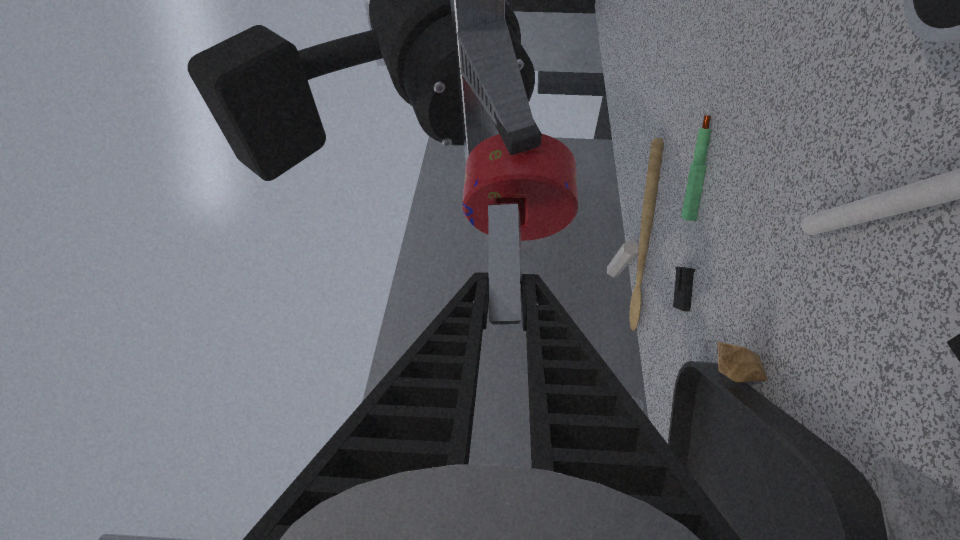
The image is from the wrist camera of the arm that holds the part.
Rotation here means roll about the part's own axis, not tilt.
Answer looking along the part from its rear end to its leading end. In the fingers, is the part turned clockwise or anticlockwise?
anticlockwise
